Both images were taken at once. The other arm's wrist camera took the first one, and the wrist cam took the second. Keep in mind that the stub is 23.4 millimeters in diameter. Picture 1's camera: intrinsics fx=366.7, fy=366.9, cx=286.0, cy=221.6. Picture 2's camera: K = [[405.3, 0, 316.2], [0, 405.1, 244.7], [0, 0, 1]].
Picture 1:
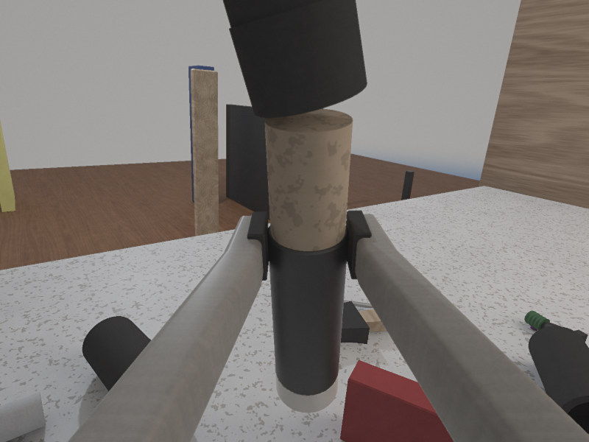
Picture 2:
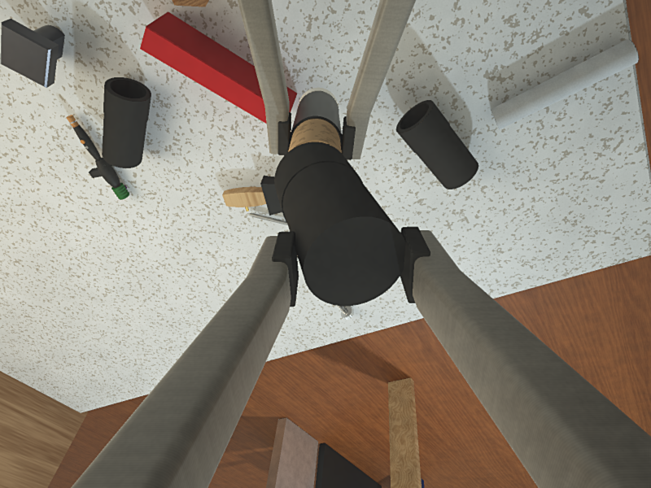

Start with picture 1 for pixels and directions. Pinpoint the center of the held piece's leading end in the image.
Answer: [309, 98]
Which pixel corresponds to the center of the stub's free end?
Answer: [308, 119]
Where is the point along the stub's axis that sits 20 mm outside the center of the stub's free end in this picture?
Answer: [308, 34]
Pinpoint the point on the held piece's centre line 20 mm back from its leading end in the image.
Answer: [291, 14]
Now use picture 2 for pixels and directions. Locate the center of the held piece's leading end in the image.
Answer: [312, 179]
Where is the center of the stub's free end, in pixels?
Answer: [314, 168]
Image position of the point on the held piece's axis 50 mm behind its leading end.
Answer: [345, 244]
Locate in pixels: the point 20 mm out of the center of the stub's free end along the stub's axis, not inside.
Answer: [312, 187]
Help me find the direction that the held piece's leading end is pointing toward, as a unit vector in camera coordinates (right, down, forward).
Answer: [-0.21, -0.52, 0.83]
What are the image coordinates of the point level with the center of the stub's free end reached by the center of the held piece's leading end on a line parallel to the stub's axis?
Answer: [312, 175]
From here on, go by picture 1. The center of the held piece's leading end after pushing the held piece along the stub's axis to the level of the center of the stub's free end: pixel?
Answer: [309, 116]
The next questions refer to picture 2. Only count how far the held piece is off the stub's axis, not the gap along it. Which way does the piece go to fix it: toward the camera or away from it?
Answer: Toward the camera, 2.8 mm.
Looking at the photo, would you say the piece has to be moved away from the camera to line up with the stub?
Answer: No
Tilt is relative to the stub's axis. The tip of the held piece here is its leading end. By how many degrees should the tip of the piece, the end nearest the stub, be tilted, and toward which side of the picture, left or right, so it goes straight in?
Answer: 13° to the right
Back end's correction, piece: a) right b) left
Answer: b
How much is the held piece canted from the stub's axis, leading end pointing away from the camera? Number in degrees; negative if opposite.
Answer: -1
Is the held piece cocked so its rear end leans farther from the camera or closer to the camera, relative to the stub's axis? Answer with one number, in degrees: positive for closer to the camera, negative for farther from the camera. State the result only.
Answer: -1
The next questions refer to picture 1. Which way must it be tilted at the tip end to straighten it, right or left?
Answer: left
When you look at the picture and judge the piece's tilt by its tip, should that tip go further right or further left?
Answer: The tip should go further left.
